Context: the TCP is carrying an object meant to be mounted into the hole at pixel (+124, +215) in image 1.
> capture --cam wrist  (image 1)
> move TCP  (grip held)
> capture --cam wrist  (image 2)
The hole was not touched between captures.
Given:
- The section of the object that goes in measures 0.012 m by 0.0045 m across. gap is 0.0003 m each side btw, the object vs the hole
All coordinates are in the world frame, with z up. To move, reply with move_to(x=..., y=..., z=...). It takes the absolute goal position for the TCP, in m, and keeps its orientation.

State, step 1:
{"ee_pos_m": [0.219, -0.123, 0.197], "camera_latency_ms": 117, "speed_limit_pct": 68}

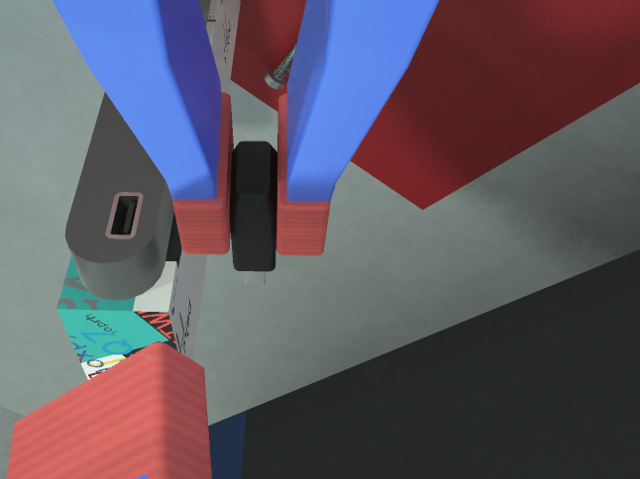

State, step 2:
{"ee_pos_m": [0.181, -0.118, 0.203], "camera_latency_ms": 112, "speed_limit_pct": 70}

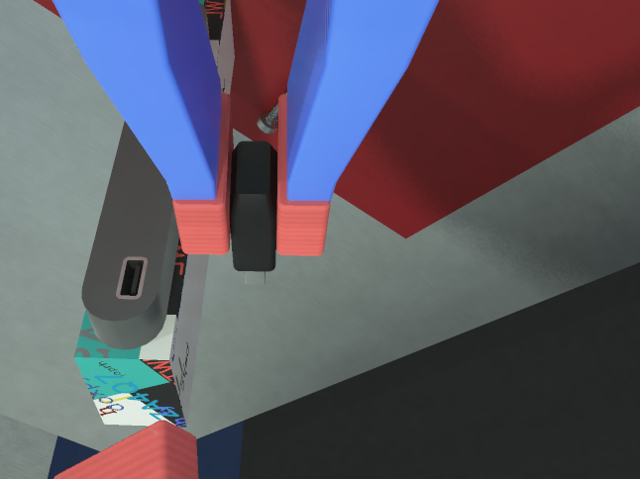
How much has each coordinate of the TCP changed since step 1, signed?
[-0.038, 0.005, 0.006]
